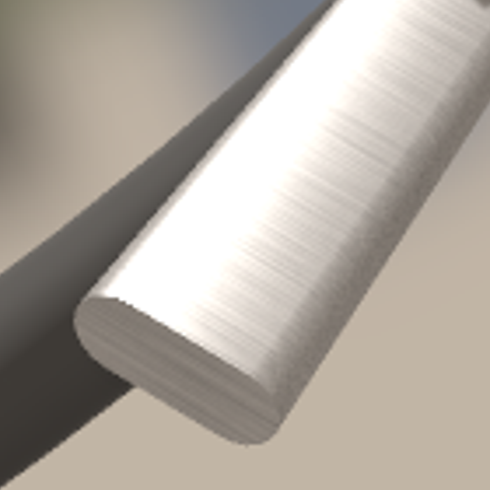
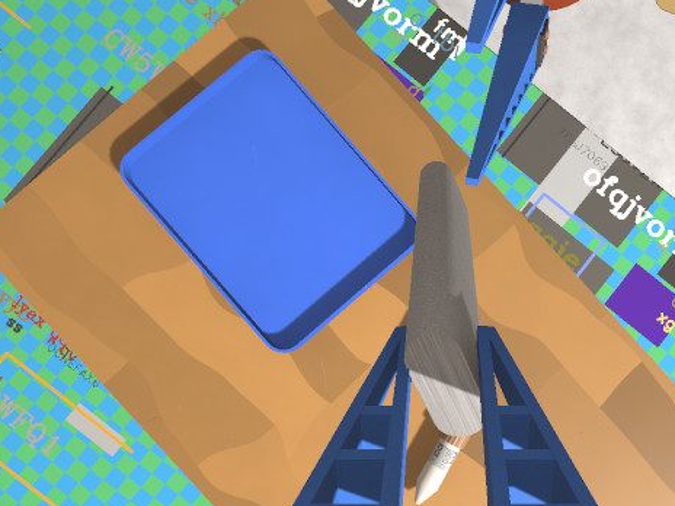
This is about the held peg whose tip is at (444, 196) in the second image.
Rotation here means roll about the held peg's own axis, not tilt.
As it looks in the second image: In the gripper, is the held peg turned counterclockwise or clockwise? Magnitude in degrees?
Counterclockwise, 21 deg
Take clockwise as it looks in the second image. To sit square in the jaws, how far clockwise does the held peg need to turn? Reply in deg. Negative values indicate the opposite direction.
21
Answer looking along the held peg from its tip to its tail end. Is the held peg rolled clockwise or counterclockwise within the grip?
Clockwise
